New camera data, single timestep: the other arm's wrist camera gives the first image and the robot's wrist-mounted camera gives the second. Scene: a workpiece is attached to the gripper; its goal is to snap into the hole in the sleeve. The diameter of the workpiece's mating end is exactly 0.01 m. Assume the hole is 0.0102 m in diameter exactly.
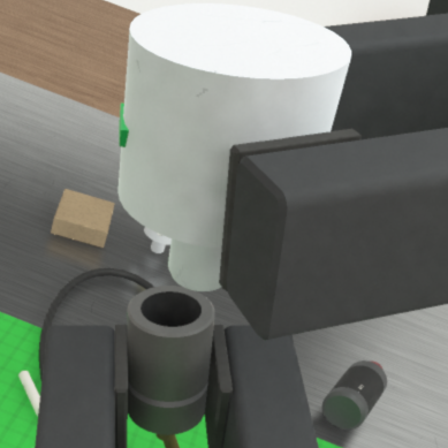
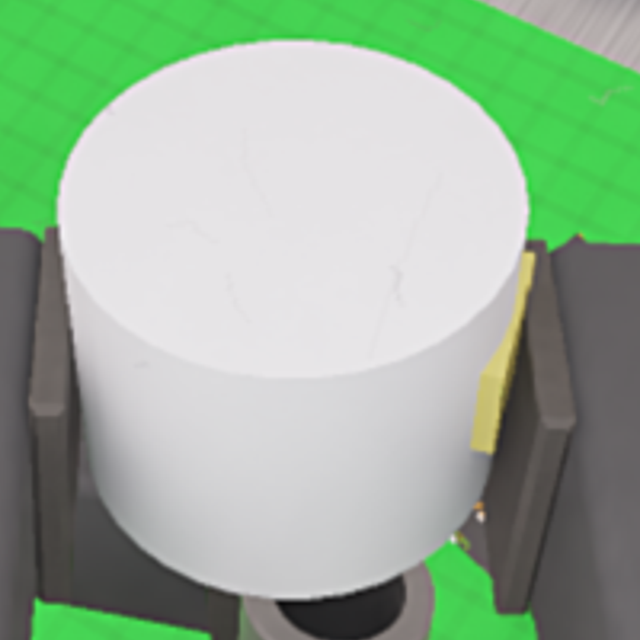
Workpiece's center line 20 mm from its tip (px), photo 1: (219, 153)
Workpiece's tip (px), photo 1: (198, 275)
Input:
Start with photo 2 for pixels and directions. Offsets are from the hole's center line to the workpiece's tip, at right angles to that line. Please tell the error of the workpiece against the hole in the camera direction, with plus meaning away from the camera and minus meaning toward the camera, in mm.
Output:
-3.1 mm
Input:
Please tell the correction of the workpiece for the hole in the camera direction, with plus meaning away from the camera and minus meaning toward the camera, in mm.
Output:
+3.1 mm
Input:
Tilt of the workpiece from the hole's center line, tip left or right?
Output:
Right
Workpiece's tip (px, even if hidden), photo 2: (287, 542)
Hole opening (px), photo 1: (171, 308)
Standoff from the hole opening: 8.9 mm
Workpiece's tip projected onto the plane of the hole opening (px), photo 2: (281, 615)
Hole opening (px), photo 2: (339, 588)
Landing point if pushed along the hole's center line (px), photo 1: (195, 321)
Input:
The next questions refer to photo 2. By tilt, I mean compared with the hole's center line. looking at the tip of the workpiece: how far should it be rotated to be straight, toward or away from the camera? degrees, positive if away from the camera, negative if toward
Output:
-4°
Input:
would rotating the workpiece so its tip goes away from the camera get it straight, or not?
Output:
no
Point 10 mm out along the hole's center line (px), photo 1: (173, 256)
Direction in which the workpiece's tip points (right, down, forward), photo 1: [-0.07, 0.73, 0.68]
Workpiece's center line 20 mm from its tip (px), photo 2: (289, 364)
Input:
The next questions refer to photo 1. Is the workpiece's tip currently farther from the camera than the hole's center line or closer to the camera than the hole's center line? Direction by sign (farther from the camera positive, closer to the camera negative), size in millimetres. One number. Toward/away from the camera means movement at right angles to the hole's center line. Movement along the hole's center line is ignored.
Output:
-3.2
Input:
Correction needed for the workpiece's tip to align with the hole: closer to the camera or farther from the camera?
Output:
Farther
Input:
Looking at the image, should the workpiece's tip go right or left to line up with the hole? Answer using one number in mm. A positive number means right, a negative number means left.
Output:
-4.1
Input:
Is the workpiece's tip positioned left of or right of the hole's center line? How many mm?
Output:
4.1 mm right
